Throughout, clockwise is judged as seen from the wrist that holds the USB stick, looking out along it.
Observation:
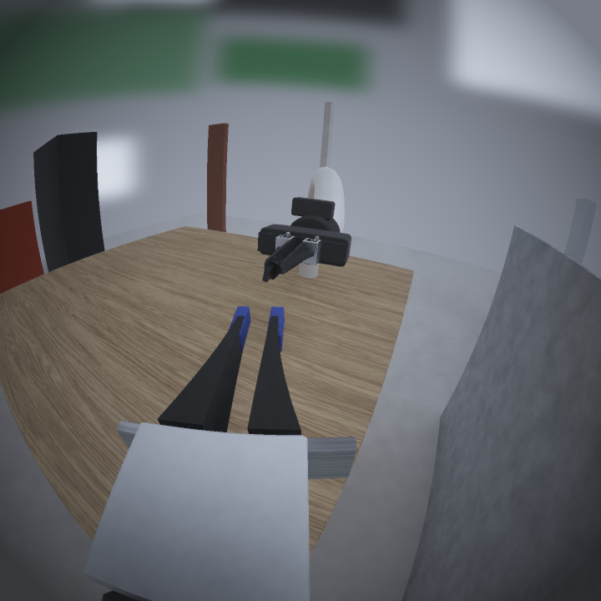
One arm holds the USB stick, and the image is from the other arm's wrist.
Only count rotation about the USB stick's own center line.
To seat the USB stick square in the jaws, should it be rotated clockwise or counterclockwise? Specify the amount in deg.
11.9° clockwise

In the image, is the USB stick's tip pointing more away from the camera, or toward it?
Toward
